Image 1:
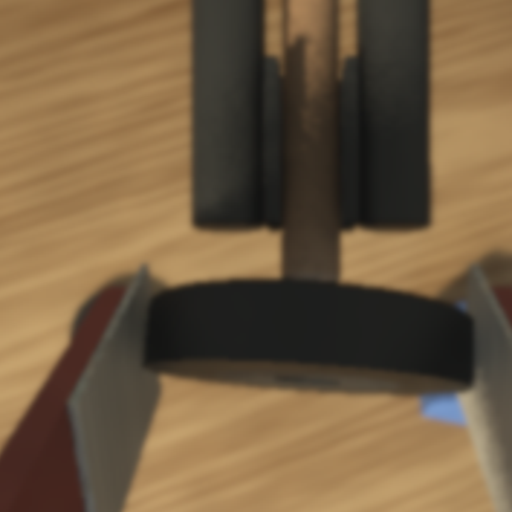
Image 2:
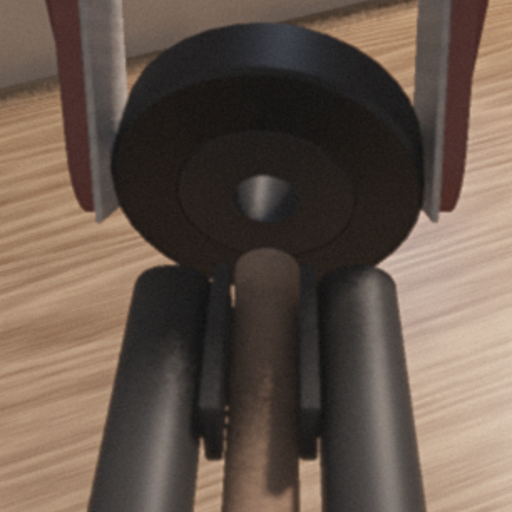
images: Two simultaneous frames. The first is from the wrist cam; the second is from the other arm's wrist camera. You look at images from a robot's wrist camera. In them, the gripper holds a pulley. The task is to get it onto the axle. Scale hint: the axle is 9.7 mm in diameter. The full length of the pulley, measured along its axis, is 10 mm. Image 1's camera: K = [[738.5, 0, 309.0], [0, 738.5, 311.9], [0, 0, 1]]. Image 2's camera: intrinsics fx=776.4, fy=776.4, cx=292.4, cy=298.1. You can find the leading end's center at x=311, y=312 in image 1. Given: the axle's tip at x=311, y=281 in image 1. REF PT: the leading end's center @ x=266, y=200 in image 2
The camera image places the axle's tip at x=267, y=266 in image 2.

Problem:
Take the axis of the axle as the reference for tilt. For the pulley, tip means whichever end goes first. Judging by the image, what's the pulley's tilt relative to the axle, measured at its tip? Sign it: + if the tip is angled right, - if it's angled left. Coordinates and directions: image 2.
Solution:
-4°
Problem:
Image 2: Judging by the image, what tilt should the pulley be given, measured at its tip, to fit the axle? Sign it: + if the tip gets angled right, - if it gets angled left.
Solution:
4°
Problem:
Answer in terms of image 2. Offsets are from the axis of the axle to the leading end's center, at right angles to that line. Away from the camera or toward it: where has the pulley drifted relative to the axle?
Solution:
Toward it
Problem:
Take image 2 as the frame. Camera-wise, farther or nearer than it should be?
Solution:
Nearer
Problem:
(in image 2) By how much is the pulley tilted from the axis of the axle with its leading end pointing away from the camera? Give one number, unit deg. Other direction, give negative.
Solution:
2
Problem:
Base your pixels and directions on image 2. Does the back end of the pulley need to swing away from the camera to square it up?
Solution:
Yes
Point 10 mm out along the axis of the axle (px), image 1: x=311, y=343
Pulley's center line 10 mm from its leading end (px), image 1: x=307, y=380
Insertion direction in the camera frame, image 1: [0.00, -0.99, 0.14]
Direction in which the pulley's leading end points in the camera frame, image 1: [0.07, -0.98, 0.17]
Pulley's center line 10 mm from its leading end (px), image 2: x=271, y=154
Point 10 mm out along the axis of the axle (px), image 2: x=268, y=220
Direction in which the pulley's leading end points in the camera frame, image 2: [-0.07, 0.80, -0.59]
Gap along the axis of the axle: 6.2 mm
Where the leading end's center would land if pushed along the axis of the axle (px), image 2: x=265, y=229
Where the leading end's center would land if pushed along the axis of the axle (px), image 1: x=311, y=271
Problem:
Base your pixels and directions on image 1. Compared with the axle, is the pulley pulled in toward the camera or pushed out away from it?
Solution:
Pulled in
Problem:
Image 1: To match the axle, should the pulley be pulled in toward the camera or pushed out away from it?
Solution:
Pushed out
